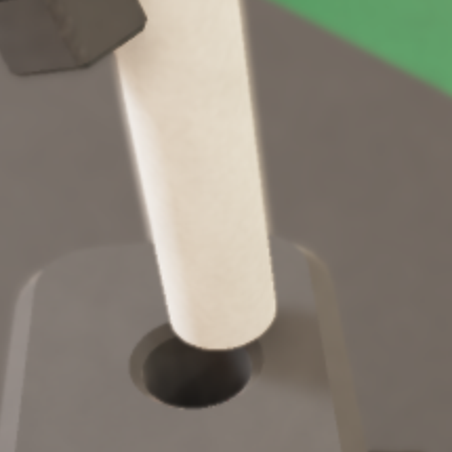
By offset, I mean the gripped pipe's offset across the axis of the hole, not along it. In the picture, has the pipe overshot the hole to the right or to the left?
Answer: It has overshot to the right.
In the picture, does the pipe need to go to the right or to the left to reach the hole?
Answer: It needs to go to the left.
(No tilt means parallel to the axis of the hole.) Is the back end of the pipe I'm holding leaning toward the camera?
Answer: Yes.
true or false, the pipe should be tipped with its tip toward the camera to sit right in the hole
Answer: true
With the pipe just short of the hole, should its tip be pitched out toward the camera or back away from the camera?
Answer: Out toward the camera
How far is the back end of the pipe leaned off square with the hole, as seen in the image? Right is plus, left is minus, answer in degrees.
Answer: -3.0°
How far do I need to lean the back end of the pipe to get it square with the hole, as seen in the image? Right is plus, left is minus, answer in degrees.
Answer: 3.0°
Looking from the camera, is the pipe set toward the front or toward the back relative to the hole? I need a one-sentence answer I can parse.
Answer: It is set toward the back.
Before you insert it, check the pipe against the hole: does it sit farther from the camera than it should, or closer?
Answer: Farther
